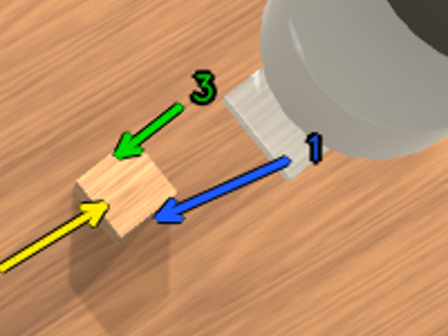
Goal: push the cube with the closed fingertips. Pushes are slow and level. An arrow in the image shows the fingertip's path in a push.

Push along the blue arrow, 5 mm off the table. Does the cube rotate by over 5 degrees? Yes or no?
Yes
